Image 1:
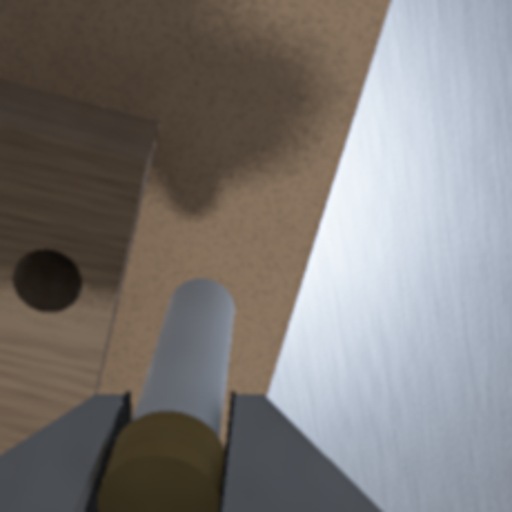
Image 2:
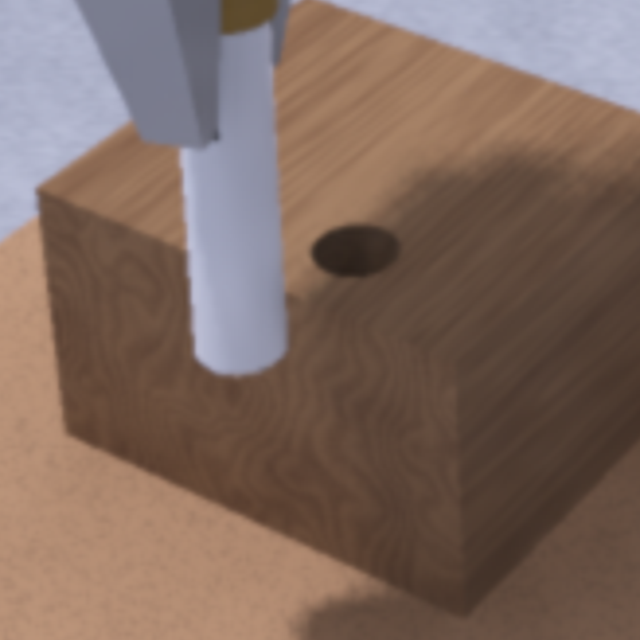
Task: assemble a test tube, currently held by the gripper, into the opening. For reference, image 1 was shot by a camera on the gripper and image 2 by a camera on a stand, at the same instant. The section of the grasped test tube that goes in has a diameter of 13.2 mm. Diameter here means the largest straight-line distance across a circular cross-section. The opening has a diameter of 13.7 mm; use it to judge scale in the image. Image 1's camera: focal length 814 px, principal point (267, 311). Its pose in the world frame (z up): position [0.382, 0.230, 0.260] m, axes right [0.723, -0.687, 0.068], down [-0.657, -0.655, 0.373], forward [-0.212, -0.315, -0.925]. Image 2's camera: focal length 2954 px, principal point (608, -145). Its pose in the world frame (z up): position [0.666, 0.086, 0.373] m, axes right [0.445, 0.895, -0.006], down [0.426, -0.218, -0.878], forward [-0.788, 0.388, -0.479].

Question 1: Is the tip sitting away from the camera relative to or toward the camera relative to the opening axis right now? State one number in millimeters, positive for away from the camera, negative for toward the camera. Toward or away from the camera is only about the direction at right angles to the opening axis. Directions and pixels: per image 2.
-26

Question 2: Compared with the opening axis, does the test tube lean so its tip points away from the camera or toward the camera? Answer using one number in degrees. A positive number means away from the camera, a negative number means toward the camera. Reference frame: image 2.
-4.5

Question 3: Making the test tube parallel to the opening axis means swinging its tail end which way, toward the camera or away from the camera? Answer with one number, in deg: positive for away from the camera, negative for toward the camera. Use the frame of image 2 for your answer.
-4.5
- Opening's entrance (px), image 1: (47, 281)
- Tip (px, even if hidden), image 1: (202, 306)
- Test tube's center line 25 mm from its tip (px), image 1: (190, 362)
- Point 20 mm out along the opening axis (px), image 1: (27, 319)
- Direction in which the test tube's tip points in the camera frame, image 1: [0.01, -0.39, 0.92]
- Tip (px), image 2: (241, 352)
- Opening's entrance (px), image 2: (355, 250)
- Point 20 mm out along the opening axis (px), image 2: (349, 141)
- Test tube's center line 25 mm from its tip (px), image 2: (232, 201)
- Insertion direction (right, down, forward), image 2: [0.01, 0.88, 0.48]
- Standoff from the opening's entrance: 2 mm
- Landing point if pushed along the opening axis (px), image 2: (243, 365)
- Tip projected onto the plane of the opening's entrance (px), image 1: (202, 302)
